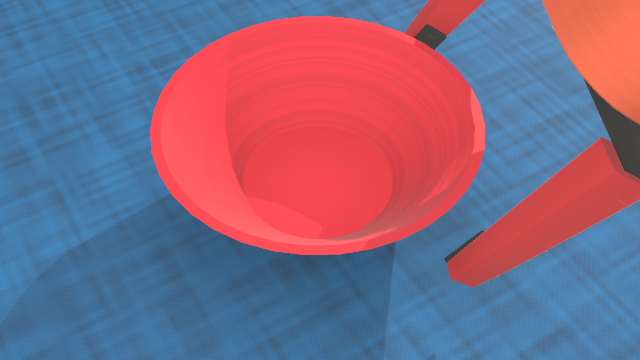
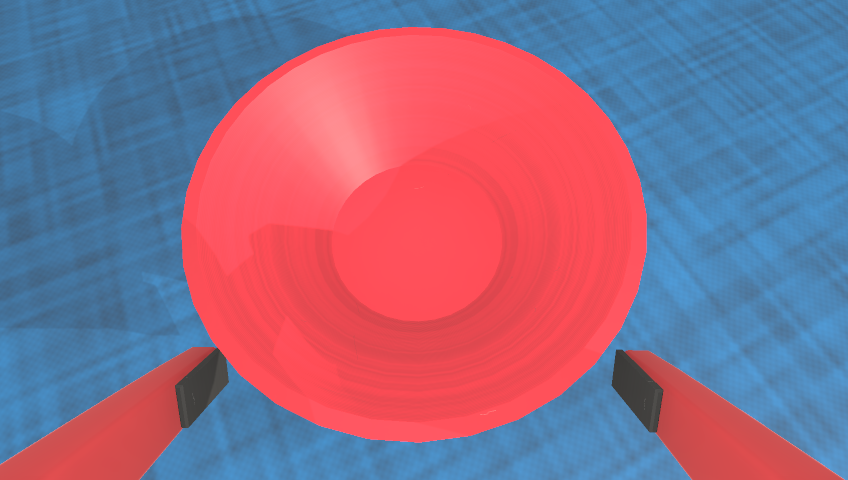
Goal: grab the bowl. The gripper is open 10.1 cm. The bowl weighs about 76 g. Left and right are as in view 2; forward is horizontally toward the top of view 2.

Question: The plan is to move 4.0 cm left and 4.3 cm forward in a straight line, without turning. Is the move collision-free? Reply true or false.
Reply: false
